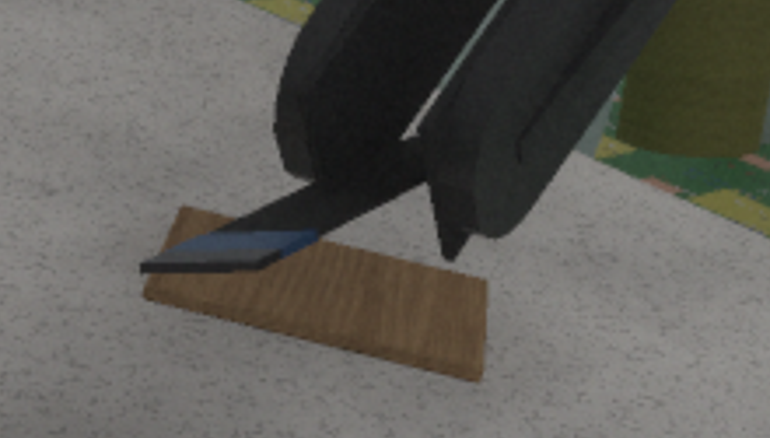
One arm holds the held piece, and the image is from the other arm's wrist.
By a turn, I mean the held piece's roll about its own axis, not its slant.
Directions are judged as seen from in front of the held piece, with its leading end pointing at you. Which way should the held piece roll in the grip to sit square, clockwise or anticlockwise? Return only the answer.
clockwise
